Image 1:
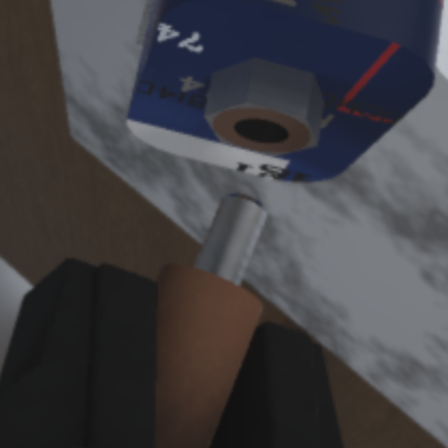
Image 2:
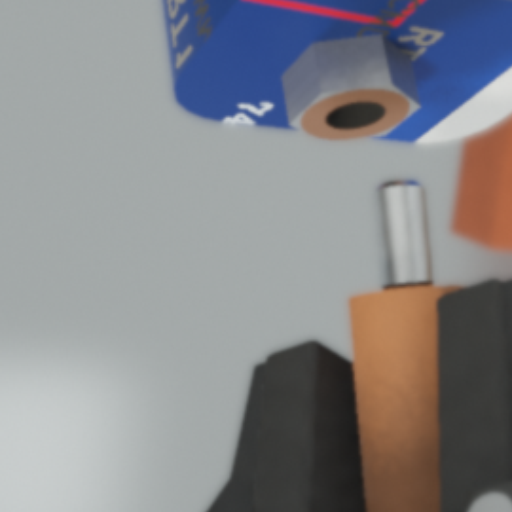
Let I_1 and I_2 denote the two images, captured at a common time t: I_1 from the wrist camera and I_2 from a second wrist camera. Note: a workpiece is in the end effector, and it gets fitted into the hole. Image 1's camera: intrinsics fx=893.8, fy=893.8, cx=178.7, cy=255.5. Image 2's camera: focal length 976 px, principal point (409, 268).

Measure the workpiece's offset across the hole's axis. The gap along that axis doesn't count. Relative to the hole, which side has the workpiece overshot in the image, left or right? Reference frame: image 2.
Right
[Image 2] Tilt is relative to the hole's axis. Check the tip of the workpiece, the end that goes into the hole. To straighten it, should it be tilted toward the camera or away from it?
Away from it
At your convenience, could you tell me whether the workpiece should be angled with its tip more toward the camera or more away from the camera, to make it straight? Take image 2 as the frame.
Away
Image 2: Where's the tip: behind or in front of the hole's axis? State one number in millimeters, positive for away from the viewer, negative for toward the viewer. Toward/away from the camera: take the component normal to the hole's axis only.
1.6
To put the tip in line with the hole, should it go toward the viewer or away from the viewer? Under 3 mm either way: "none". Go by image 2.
none
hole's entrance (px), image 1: (261, 131)
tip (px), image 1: (246, 201)
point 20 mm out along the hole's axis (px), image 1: (230, 302)
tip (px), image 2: (398, 183)
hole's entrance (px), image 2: (355, 115)
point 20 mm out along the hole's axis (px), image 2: (390, 306)
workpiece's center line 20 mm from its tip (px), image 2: (417, 384)
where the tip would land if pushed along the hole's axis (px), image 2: (385, 116)
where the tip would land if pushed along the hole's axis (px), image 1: (257, 142)
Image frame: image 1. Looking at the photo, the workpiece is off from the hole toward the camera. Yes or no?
No
